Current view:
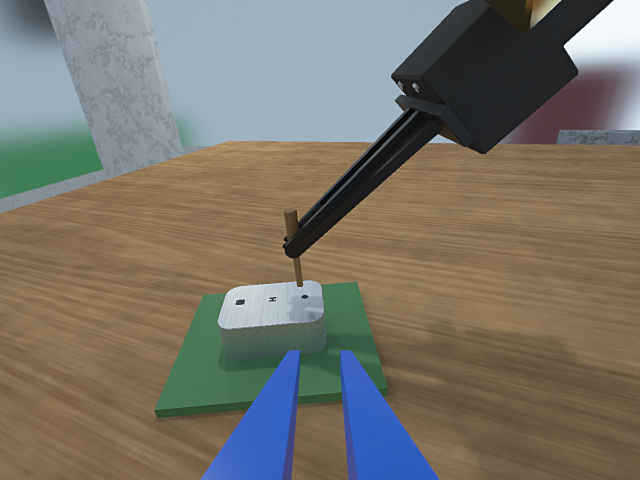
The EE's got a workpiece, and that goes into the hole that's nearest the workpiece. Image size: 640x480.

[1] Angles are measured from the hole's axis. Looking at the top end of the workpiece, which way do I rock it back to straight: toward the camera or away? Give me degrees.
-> Toward the camera, 3°
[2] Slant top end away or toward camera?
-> toward
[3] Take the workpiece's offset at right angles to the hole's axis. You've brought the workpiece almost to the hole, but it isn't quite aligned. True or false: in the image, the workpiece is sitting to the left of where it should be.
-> True
